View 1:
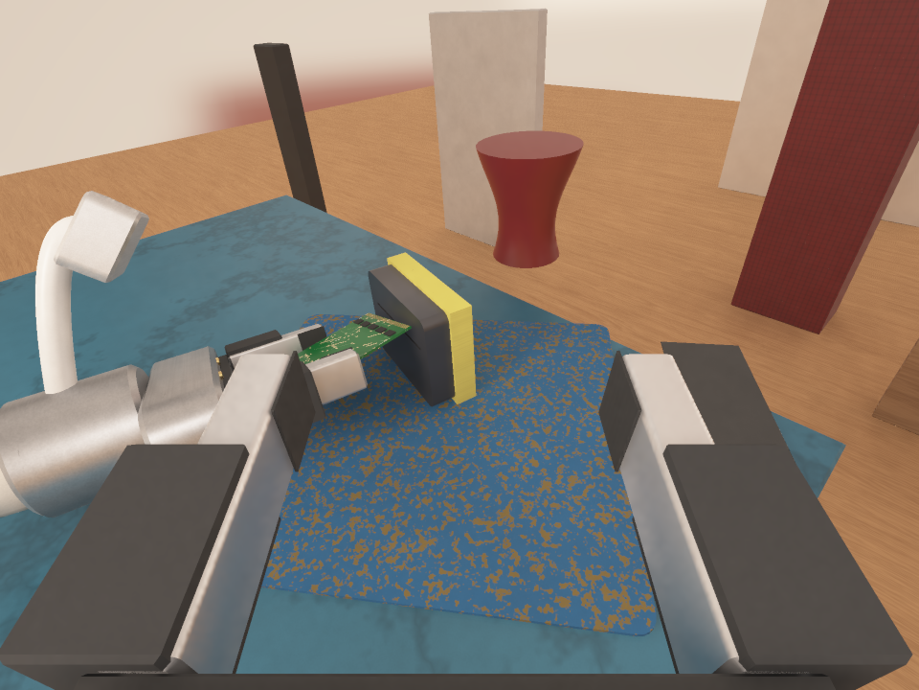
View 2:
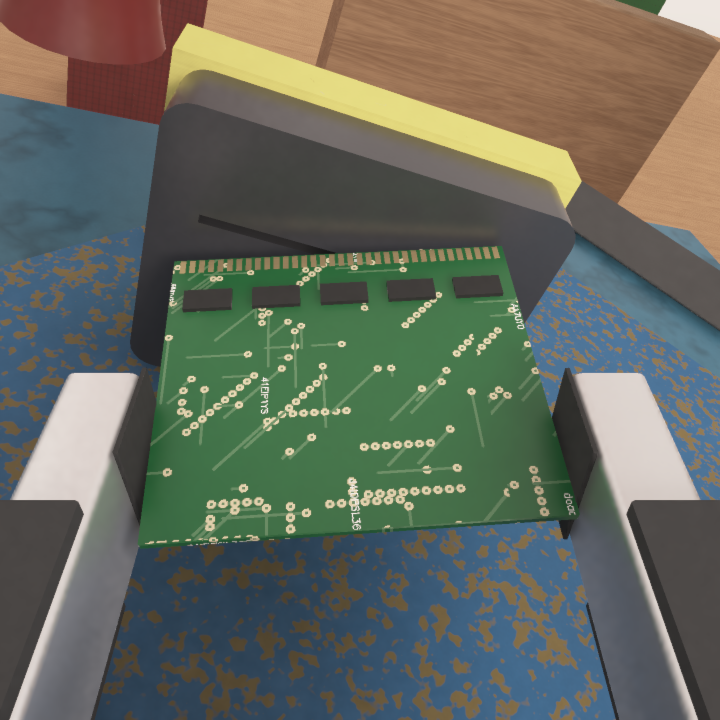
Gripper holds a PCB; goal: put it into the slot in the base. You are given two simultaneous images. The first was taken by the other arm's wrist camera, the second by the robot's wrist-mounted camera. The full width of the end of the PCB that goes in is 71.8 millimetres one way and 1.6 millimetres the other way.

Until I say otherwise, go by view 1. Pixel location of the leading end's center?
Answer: (388, 319)
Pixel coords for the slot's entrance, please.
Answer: (397, 324)
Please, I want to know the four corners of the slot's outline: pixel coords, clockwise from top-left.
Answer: (377, 302), (419, 347), (420, 350), (378, 304)
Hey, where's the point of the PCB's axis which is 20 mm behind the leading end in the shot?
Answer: (364, 333)
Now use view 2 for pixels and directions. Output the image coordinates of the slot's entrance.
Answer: (355, 262)
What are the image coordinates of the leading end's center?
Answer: (340, 255)
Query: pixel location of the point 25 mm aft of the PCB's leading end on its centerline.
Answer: (347, 343)
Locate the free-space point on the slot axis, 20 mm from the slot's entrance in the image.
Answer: (354, 317)
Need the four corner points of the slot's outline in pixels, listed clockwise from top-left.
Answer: (204, 215), (496, 297), (492, 304), (202, 223)
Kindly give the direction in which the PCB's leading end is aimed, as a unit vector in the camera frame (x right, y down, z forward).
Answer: [-0.07, -0.79, 0.61]
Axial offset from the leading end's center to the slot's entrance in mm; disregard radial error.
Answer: 4 mm
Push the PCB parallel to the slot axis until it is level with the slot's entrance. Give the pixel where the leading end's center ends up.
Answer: (340, 244)
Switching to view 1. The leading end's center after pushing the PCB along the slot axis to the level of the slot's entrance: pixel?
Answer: (394, 317)
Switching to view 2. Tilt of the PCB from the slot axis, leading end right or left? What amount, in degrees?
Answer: 4.9° left
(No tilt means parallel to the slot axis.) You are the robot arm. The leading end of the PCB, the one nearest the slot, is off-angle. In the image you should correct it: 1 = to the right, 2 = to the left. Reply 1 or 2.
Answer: 1
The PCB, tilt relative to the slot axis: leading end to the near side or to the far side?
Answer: Near side
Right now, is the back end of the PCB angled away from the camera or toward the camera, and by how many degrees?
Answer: Away from the camera, 9.5 degrees
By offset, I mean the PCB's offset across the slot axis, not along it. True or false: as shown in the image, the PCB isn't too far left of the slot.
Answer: False
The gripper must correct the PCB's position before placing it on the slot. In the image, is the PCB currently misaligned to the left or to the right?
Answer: To the left
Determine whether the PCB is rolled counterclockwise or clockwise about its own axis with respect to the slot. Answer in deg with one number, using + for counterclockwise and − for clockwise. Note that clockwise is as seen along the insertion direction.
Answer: +18.3
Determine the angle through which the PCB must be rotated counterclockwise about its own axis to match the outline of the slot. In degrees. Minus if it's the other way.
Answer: -18.3
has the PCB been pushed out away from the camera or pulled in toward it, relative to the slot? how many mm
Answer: pulled in toward the camera, 5 mm
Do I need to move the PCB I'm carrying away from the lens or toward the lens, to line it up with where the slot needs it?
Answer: I need to move it away from the lens.
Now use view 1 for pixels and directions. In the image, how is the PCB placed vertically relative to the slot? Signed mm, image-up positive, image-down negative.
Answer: +5 mm
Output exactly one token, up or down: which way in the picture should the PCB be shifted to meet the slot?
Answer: down
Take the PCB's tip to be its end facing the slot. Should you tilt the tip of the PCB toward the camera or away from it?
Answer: toward
